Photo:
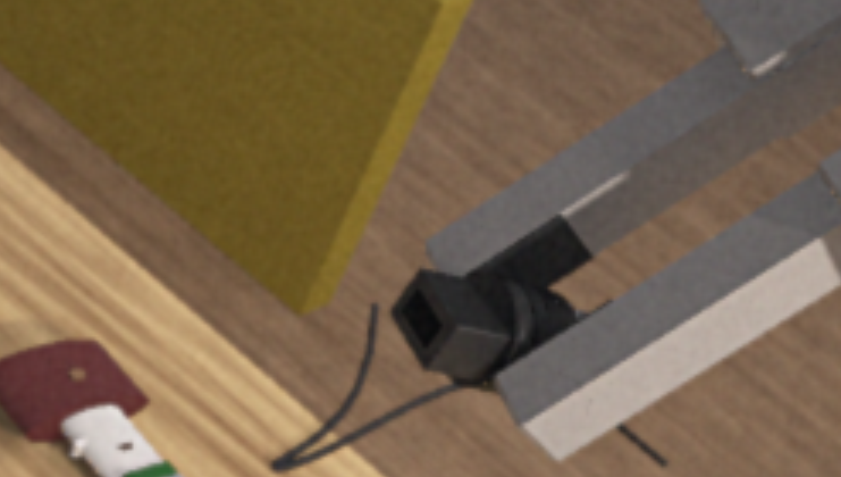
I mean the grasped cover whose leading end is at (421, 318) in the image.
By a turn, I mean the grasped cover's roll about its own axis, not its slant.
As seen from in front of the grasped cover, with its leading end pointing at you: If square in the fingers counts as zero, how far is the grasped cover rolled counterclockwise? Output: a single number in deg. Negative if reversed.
6
